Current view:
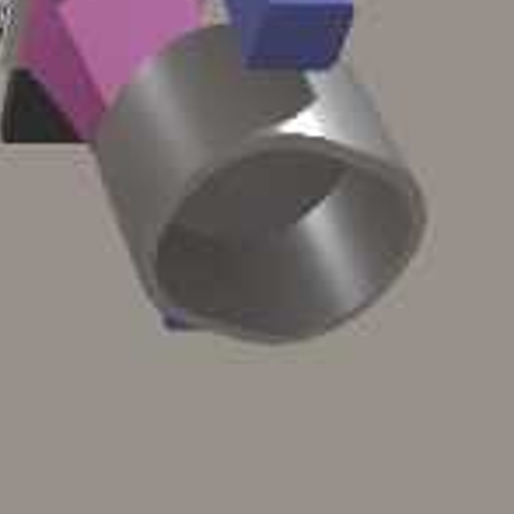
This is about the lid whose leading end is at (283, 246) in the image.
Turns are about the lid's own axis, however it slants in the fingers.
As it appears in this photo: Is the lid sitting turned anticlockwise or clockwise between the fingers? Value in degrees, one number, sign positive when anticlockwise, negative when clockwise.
-21
